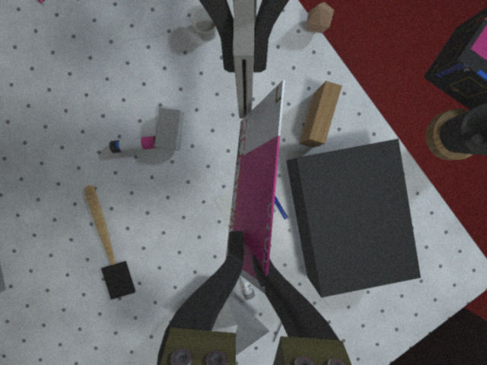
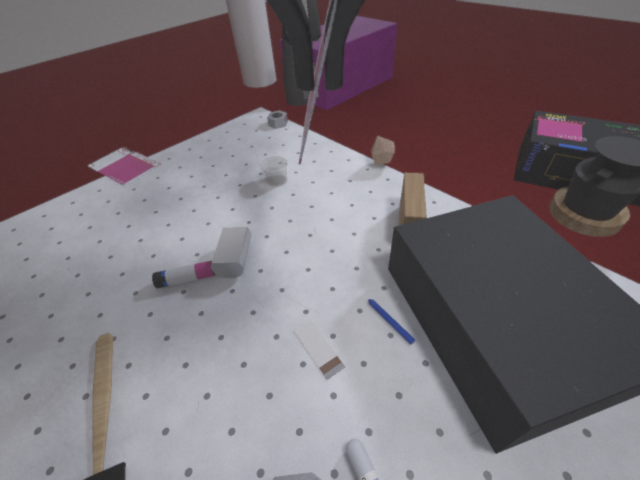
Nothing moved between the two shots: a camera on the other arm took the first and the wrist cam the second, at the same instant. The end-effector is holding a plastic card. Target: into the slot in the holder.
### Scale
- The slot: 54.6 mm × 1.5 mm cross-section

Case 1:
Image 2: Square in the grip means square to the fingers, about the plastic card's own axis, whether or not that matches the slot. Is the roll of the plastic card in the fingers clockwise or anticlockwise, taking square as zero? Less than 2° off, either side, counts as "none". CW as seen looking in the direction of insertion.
clockwise

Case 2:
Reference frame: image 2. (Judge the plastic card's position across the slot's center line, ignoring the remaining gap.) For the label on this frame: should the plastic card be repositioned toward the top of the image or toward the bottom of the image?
Top

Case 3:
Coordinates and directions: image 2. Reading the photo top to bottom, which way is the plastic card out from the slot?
Toward the bottom

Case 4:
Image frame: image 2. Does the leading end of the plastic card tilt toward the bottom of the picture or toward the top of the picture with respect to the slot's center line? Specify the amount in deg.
up, 0.6°

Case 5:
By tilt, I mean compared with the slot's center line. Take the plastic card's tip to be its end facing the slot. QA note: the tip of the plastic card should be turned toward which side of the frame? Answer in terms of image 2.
Left

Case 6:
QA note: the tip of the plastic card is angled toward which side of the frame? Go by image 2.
Right

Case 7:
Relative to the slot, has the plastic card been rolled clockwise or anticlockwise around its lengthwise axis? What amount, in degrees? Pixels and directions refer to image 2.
clockwise, 20.9°

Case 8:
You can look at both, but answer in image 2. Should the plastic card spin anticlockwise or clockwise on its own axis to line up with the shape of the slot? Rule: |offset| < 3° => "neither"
anticlockwise
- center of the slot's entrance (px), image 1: [244, 94]
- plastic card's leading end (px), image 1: [258, 104]
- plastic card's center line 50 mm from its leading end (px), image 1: [249, 200]
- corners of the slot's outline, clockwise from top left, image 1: [241, 61], [245, 61], [246, 116], [243, 116]
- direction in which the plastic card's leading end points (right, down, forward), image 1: [0.10, -0.99, 0.14]
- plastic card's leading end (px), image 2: [319, 53]
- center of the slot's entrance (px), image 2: [303, 37]
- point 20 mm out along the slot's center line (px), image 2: [305, 41]
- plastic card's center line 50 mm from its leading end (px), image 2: [317, 71]
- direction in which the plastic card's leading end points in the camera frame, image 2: [0.01, -0.59, 0.80]
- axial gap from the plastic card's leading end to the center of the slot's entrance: 1.0 mm
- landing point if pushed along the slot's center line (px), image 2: [318, 53]
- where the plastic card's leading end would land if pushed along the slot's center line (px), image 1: [258, 102]

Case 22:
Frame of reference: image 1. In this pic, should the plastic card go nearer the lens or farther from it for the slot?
Nearer

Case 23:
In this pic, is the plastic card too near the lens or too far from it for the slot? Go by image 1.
Too far
